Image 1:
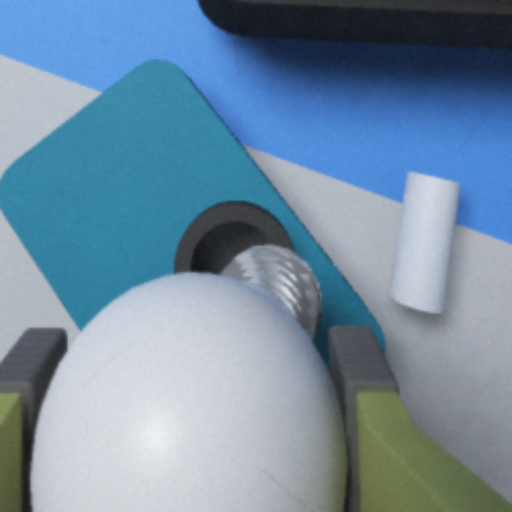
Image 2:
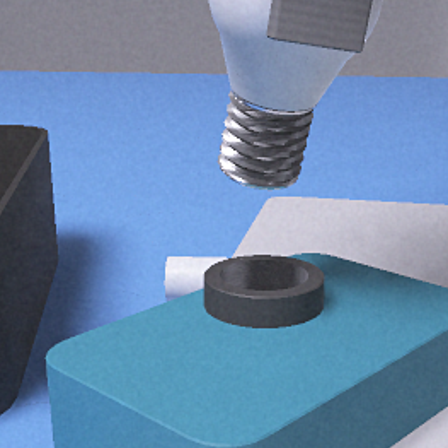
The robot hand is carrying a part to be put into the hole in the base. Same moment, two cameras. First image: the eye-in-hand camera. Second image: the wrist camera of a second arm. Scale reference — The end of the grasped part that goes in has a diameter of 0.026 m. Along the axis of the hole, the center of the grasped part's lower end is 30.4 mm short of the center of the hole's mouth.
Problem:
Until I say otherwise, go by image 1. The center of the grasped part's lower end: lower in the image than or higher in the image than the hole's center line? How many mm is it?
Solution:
0 mm
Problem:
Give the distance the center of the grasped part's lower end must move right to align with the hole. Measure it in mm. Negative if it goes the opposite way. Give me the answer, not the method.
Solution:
-10
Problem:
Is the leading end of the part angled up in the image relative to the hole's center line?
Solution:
yes
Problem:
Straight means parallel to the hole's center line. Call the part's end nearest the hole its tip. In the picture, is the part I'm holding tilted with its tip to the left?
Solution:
No
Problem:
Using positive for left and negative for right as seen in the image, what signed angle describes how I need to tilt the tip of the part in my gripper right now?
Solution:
15.8°
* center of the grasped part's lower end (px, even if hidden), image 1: (272, 295)
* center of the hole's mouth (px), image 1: (235, 268)
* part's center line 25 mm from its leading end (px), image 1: (244, 344)
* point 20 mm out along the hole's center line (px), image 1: (234, 286)
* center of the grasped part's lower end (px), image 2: (258, 170)
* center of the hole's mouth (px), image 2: (264, 274)
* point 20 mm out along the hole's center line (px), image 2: (264, 211)
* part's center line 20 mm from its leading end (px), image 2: (270, 110)
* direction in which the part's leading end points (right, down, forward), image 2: [-0.17, 0.79, 0.58]
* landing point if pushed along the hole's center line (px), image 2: (257, 264)
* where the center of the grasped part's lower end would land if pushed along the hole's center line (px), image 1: (267, 267)
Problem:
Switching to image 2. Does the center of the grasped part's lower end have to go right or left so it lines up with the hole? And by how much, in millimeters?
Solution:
2 mm right
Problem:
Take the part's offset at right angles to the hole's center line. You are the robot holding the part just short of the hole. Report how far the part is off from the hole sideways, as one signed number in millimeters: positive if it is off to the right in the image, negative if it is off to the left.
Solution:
-2 mm
